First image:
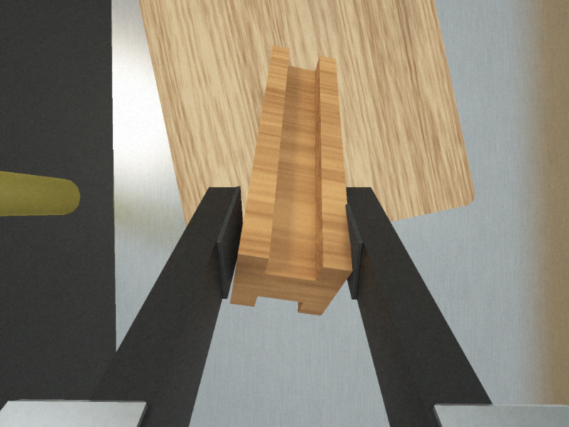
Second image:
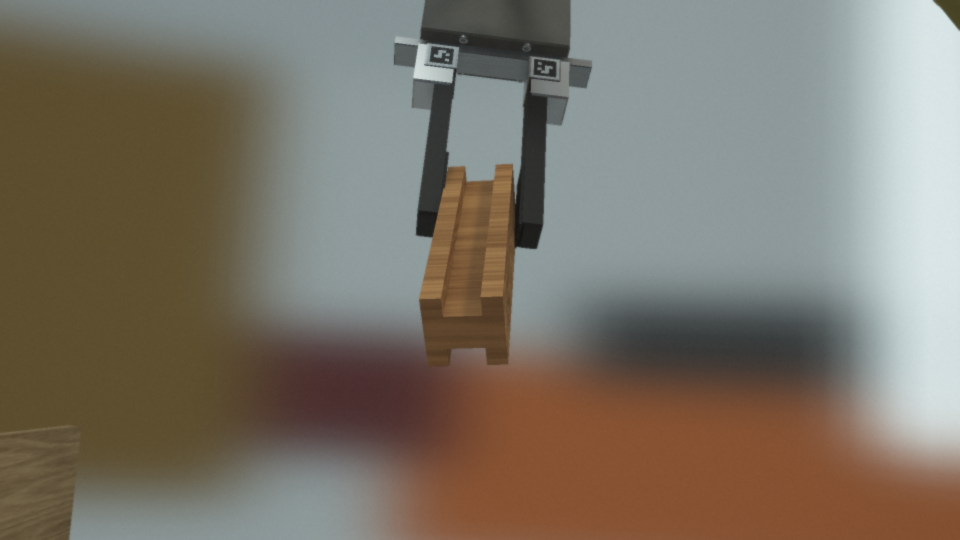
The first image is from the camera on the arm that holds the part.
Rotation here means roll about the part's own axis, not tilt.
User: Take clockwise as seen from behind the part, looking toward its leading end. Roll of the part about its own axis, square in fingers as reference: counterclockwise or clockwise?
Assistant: Clockwise
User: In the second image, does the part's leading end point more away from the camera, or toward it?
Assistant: Toward
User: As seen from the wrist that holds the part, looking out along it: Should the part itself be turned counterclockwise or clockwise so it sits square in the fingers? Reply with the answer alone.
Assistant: Counterclockwise
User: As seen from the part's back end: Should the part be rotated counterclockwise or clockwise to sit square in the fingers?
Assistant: Counterclockwise
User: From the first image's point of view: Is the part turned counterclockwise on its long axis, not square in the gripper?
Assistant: No
